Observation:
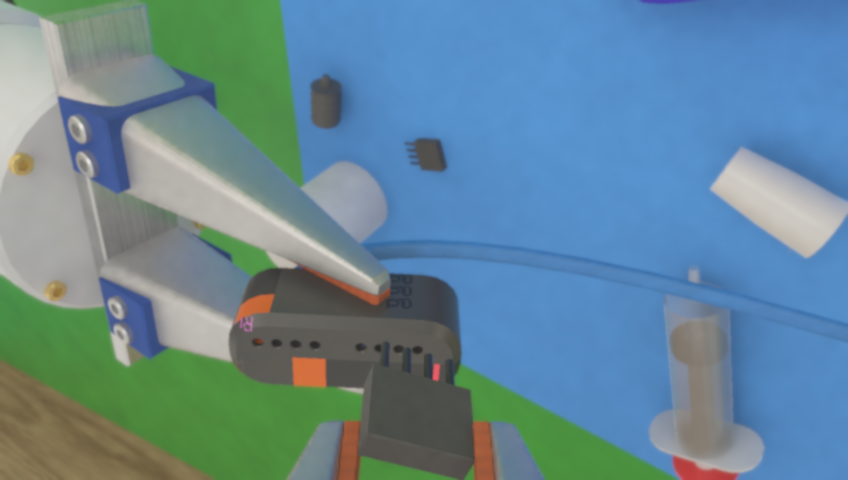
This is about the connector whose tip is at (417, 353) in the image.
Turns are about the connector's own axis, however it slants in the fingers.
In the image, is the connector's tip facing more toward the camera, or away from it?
Away
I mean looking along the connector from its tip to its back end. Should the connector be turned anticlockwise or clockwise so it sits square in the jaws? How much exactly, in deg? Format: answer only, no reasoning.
20 degrees clockwise
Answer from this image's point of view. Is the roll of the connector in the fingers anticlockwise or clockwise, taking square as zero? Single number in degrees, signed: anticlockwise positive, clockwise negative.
-20
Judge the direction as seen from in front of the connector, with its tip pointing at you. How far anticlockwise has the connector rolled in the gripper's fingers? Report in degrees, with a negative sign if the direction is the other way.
20
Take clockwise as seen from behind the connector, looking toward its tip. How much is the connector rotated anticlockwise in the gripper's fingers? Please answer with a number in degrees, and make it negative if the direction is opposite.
-20
